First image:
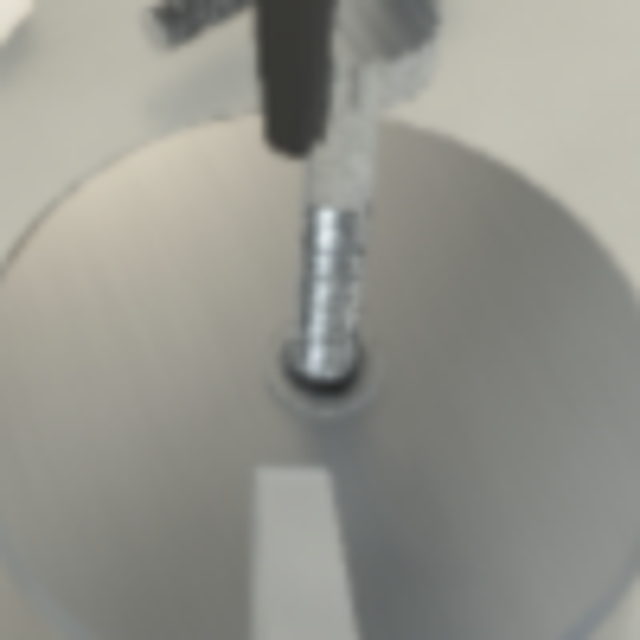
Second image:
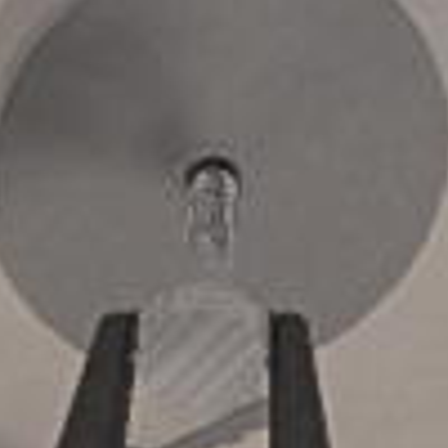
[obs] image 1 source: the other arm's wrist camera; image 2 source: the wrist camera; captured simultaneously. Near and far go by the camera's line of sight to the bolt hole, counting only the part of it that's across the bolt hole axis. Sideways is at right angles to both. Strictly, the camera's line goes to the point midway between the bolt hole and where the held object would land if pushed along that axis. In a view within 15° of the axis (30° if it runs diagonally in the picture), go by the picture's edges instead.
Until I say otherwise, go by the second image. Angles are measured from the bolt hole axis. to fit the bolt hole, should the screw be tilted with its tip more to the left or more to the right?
left

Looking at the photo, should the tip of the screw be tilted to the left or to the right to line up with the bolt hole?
To the left.
